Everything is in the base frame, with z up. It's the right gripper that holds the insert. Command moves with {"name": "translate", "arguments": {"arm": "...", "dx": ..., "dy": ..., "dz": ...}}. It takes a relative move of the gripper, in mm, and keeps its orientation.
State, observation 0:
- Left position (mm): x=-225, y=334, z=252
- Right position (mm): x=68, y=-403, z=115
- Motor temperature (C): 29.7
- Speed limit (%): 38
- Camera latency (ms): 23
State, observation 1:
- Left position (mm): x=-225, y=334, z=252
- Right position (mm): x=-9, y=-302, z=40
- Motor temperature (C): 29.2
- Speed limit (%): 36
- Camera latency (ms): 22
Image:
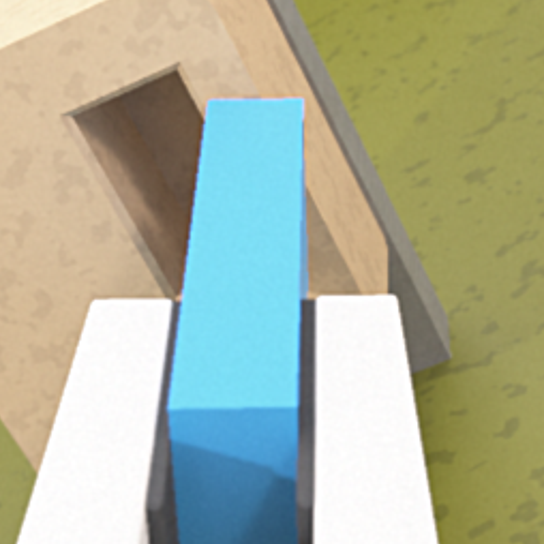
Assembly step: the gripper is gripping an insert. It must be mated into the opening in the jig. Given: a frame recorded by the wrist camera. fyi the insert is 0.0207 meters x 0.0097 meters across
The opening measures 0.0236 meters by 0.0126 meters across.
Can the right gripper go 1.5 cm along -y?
{"name": "translate", "arguments": {"arm": "right", "dx": 0, "dy": -15, "dz": 0}}
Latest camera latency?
22 ms
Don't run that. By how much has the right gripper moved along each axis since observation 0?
x=-77, y=101, z=-75
